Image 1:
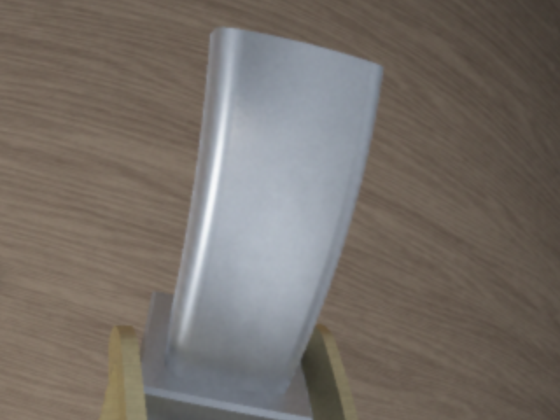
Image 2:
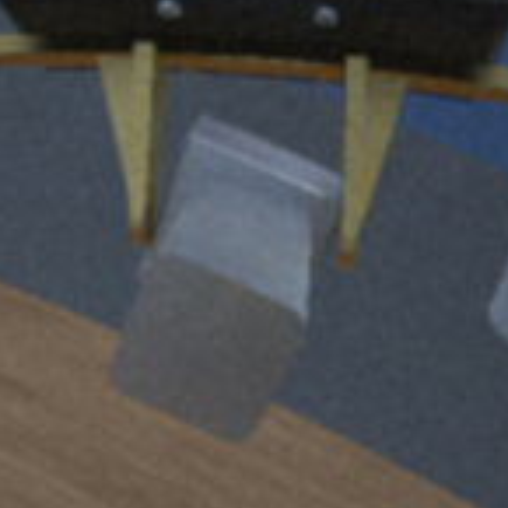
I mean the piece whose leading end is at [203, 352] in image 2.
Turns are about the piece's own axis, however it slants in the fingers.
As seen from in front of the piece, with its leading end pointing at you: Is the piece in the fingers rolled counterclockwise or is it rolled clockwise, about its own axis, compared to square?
Clockwise

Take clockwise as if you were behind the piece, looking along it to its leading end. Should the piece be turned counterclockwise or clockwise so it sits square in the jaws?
Clockwise

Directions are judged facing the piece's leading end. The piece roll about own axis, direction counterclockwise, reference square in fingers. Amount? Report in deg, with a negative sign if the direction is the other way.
-19
